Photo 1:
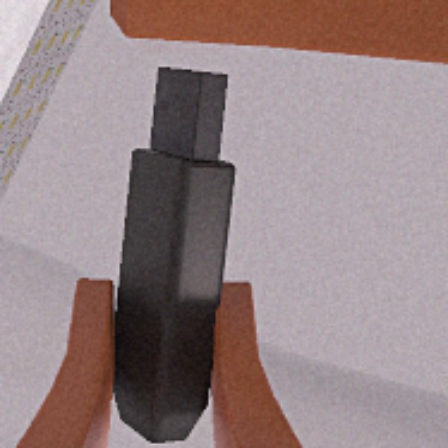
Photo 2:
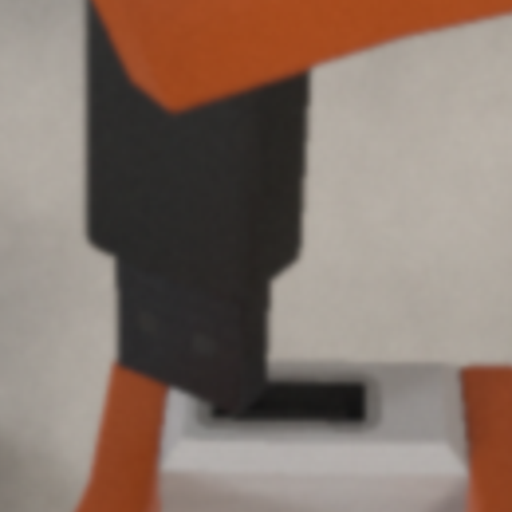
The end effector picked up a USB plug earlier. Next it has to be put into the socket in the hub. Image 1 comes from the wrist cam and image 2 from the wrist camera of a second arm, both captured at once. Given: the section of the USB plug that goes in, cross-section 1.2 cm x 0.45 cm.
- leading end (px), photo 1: [192, 70]
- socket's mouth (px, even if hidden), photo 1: [186, 50]
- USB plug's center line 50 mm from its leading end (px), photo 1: [154, 411]
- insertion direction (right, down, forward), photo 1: [0.02, -1.00, 0.01]
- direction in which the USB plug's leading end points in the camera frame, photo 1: [0.11, -0.99, 0.04]
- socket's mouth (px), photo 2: [288, 401]
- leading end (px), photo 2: [190, 379]
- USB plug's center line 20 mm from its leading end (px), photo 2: [194, 160]
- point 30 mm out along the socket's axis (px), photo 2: [290, 83]
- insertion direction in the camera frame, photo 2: [-0.02, 0.92, 0.40]
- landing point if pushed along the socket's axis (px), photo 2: [192, 406]
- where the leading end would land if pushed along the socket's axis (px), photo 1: [192, 49]
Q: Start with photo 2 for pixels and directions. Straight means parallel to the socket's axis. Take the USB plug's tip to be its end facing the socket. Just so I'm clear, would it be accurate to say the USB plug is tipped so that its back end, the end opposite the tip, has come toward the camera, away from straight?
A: No
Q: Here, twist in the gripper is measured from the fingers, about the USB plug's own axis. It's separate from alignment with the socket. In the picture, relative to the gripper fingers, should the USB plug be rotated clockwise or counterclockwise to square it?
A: It should be rotated counterclockwise.
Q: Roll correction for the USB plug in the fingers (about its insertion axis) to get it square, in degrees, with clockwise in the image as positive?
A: -30°
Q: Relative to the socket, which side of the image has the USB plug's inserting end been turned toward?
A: Left
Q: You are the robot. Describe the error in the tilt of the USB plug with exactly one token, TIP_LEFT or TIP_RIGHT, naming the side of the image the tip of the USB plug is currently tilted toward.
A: TIP_LEFT
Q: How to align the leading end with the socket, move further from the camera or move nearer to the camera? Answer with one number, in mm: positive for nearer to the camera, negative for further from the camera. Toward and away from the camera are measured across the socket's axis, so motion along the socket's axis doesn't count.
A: -0.5
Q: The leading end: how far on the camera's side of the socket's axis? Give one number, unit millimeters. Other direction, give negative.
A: 0.5
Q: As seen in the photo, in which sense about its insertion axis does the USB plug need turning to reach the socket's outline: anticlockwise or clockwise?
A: anticlockwise
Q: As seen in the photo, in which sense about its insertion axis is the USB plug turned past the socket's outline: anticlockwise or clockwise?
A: clockwise
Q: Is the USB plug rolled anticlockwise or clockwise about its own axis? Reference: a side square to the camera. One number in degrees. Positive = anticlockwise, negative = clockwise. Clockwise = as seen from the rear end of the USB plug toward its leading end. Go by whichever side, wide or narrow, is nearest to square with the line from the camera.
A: -34
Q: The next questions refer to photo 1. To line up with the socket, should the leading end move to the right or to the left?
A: left
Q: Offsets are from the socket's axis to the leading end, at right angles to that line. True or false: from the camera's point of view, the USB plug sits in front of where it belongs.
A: False
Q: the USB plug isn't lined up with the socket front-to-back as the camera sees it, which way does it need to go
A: forward, toward the camera
